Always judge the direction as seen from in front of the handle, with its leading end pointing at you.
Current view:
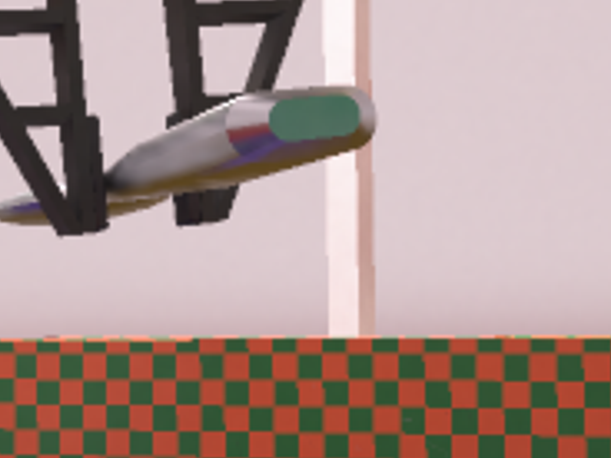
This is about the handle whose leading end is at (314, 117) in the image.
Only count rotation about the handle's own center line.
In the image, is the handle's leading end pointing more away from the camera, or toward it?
toward

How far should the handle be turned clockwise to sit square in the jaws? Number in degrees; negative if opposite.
1

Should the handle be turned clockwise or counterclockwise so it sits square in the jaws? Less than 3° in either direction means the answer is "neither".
neither
